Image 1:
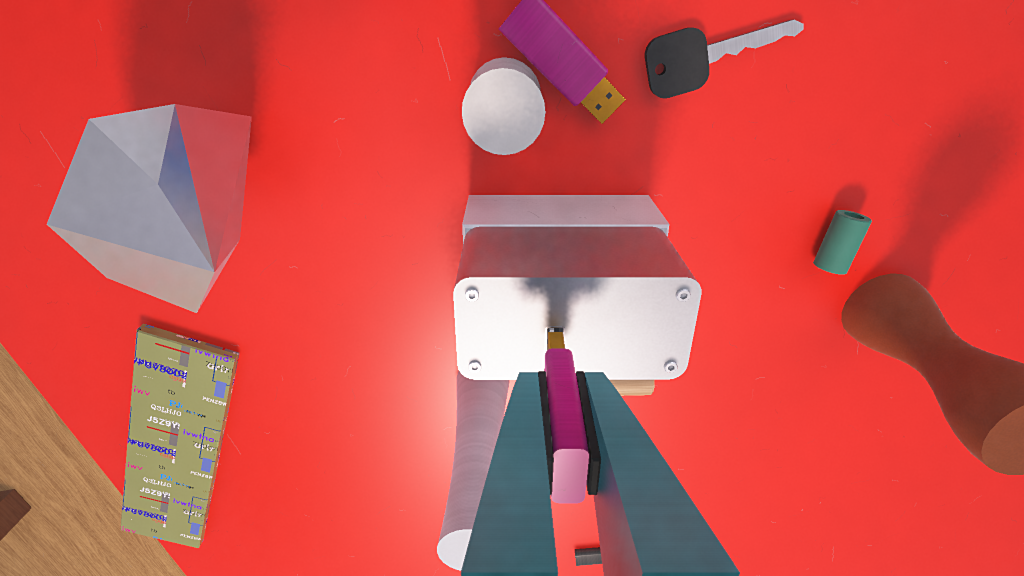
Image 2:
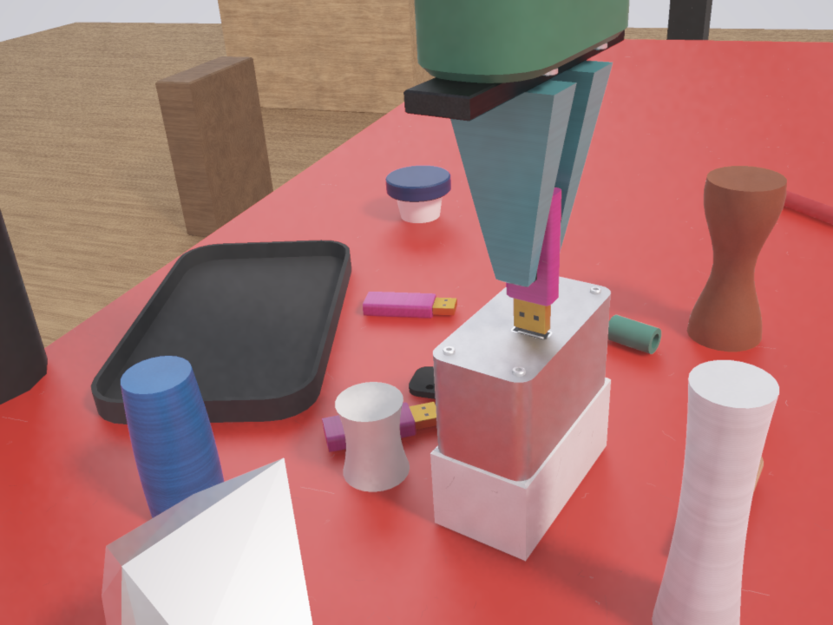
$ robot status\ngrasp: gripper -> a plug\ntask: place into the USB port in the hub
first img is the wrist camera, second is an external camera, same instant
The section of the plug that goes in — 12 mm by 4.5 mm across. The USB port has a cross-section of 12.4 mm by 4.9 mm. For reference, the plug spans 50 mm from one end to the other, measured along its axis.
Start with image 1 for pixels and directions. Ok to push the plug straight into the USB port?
Yes. It's lined up and straight, so push it straight in.
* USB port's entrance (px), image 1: (554, 344)
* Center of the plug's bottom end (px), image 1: (554, 348)
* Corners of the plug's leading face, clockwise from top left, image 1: (548, 331), (563, 331), (561, 364), (546, 364)
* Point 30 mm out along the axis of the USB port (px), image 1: (562, 410)
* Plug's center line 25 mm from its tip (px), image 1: (561, 402)
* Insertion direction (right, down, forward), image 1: [0.00, -0.47, 0.88]
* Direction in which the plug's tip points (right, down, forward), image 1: [0.01, -0.47, 0.88]
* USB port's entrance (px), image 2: (531, 331)
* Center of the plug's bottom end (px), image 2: (531, 327)
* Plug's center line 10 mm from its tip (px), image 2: (532, 302)
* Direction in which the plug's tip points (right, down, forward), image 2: [0.06, 0.87, 0.49]
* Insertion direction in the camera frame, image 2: [0.06, 0.87, 0.49]
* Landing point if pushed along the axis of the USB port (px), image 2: (531, 331)
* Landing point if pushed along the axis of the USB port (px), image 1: (554, 345)
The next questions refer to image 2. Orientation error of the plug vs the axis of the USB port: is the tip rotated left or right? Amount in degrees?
0°
